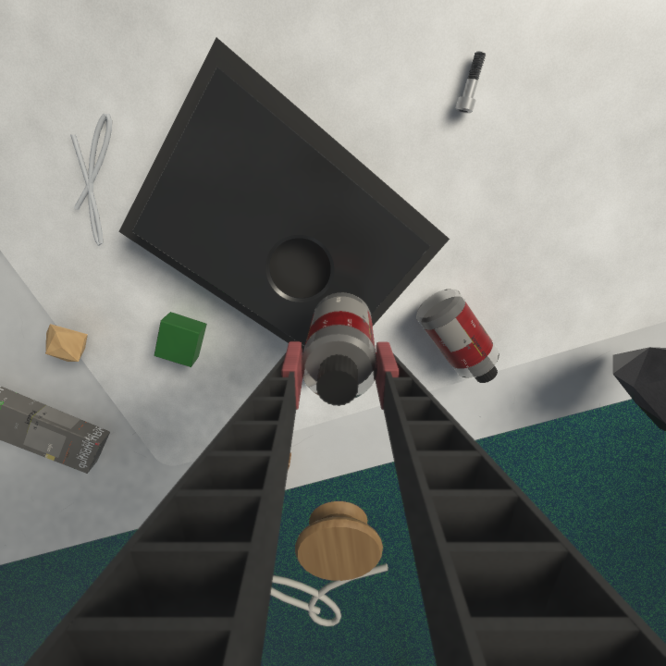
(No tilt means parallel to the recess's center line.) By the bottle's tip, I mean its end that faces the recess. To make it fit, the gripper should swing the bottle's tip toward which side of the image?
Left
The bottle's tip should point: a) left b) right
a
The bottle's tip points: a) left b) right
b
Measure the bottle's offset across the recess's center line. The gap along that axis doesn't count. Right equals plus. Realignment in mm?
-25 mm
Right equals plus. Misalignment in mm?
25 mm
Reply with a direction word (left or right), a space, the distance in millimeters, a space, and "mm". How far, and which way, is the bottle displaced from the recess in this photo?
right 25 mm
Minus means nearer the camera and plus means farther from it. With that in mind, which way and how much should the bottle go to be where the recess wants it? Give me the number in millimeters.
-19 mm
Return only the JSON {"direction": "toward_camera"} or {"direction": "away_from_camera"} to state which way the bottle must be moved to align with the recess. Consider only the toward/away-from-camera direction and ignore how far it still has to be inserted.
{"direction": "toward_camera"}
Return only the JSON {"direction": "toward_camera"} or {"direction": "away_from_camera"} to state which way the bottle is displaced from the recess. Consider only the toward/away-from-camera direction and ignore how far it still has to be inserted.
{"direction": "away_from_camera"}
